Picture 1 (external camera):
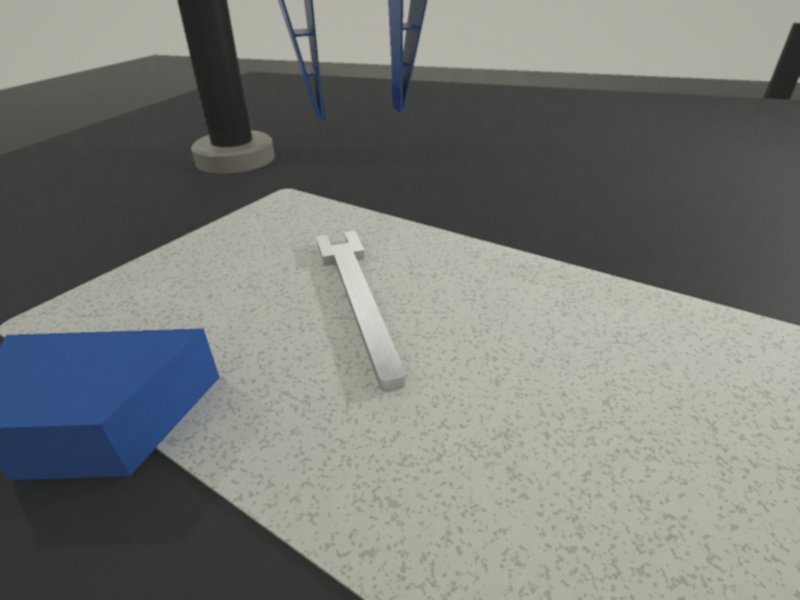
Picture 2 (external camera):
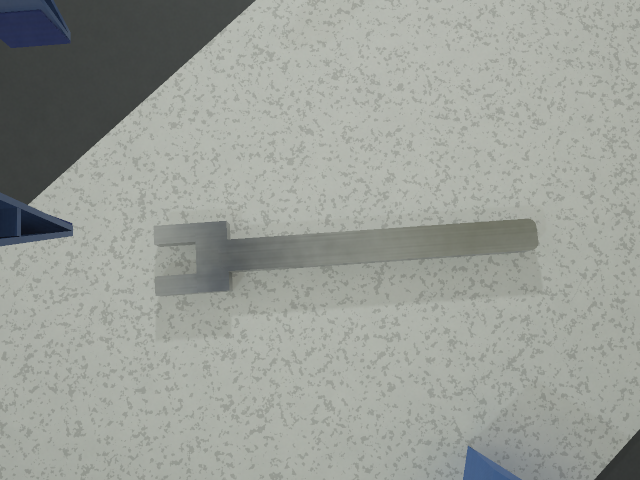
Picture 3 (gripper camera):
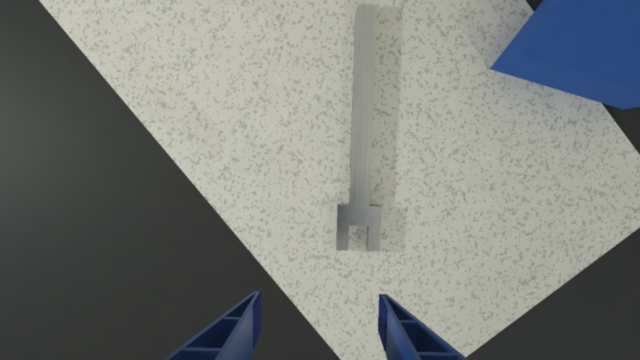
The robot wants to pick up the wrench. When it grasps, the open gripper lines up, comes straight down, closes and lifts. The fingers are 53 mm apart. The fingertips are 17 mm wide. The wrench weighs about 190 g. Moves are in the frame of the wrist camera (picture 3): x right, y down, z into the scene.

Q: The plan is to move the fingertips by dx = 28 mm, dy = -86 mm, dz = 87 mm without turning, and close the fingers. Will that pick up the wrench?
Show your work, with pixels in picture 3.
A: Open fingertips: (322, 142) and (396, 143)
Their height above the table: 6 mm
Way in: clear.
The fingers overlap it by 3 mm from their tips.
Width at the pads: 13 mm
Once gripped, the pads press on it head-on.
Weight: about 190 g
Center of mass: (361, 142), 0 mm horizontally from the middle of where it's gripped
The pads can hold that.
Answer: Yes

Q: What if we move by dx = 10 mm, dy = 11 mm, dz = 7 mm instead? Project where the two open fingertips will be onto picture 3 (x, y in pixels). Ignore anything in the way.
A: (284, 326) and (396, 328)

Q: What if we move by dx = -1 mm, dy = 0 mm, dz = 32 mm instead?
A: (269, 287) and (365, 289)

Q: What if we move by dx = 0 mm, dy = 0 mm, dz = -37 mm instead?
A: (242, 352) and (397, 355)

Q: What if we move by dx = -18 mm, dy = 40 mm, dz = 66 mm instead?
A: (251, 332) and (332, 333)
